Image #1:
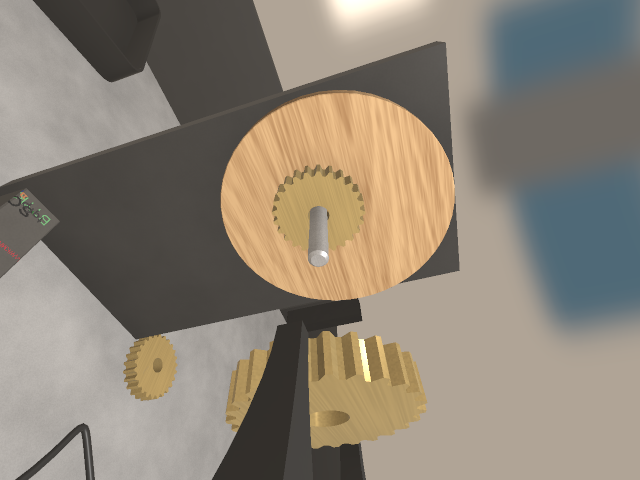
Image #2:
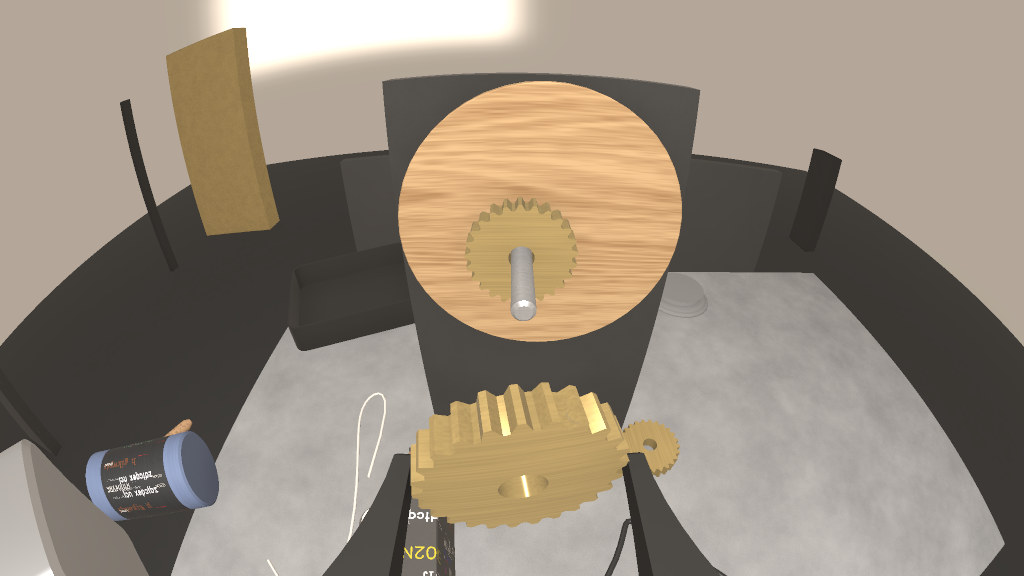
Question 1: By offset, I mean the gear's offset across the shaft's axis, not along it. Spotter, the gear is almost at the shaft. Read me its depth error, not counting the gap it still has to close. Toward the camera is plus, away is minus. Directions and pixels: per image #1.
+4.1 mm
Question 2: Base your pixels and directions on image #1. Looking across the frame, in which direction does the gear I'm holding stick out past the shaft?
To the right.
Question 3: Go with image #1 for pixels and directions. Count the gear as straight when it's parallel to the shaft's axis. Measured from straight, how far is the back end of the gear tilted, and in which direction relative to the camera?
8.5°, away from the camera
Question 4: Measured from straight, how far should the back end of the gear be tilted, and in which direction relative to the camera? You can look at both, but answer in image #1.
8.5°, toward the camera
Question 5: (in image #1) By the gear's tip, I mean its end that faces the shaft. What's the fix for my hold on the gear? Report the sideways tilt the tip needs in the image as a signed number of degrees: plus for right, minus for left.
2.9°
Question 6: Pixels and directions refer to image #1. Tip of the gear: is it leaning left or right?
Left.
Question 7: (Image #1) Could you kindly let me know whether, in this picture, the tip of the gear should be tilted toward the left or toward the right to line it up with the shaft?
The tip should be tilted toward the right.
